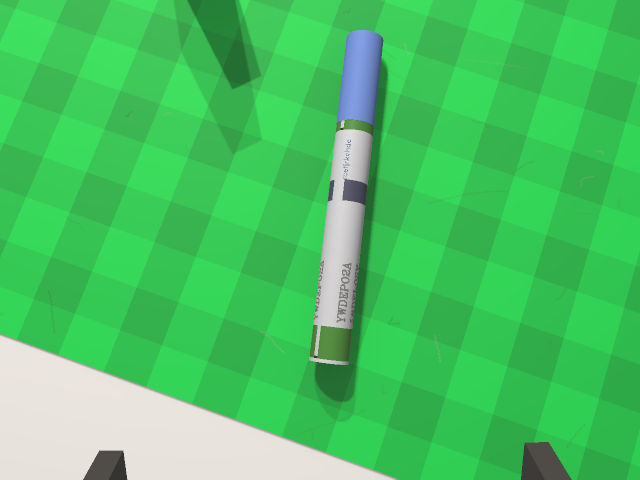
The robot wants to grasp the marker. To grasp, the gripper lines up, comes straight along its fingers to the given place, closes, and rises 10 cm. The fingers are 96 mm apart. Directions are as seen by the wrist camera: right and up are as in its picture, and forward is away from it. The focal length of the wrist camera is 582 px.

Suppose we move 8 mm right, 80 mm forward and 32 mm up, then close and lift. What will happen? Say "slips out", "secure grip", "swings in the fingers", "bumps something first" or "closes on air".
closes on air
